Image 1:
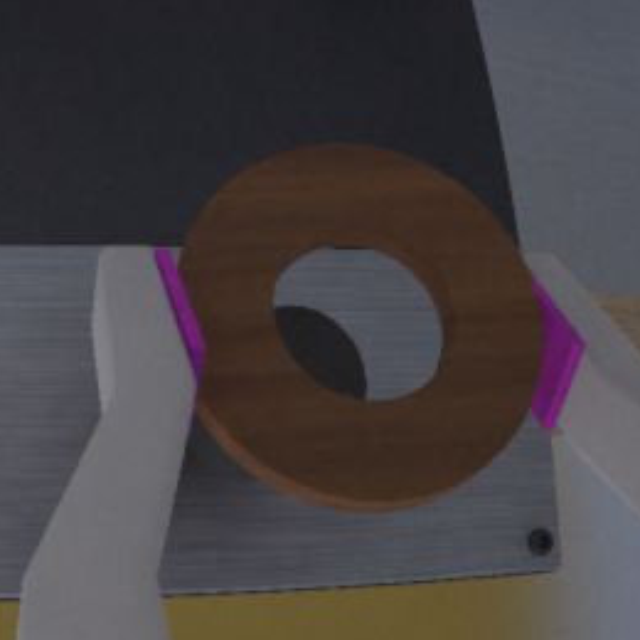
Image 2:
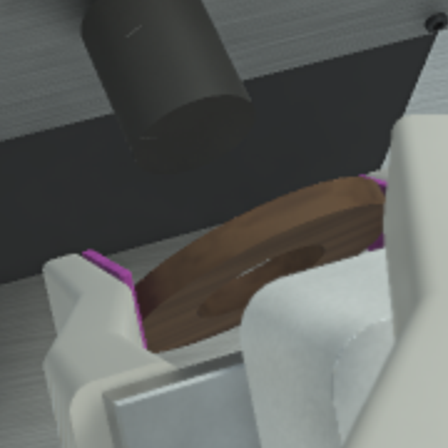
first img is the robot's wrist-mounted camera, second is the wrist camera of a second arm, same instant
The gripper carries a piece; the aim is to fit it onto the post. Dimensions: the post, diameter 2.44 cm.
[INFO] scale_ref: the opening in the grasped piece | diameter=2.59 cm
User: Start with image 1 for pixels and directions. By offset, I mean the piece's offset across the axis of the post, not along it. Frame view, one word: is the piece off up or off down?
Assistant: up

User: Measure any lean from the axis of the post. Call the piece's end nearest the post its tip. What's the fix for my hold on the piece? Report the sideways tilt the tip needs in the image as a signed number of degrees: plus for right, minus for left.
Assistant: -6.6°

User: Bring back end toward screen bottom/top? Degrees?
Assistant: Toward screen bottom, 9.0°

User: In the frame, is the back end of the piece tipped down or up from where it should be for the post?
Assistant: up

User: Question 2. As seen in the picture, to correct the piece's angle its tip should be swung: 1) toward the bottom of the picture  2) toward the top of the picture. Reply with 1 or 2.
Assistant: 2
